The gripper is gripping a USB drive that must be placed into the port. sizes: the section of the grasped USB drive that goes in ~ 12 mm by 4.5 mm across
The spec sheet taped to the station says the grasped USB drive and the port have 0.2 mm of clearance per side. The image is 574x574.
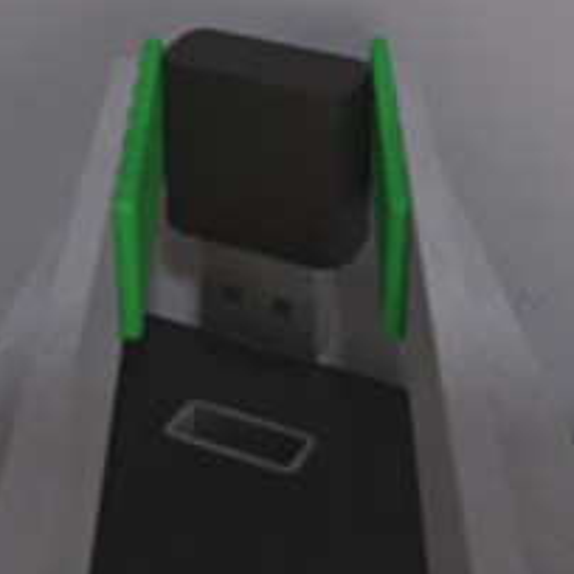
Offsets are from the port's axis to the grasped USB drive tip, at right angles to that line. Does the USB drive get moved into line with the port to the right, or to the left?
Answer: left
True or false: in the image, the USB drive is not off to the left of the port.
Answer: True
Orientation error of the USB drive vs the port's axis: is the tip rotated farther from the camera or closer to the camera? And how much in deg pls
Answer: 5° farther
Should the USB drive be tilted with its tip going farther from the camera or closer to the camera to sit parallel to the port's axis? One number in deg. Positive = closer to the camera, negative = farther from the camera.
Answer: 5
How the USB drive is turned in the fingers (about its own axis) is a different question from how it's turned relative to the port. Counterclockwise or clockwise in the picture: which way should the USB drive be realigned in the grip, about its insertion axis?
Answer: counterclockwise
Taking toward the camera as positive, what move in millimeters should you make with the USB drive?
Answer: 2.2 mm
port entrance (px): (240, 435)
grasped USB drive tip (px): (267, 337)
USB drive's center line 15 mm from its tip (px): (266, 203)
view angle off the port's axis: 55°
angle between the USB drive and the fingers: 90°
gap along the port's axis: 9.8 mm
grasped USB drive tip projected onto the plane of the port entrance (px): (262, 423)
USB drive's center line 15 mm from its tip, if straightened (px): (273, 196)
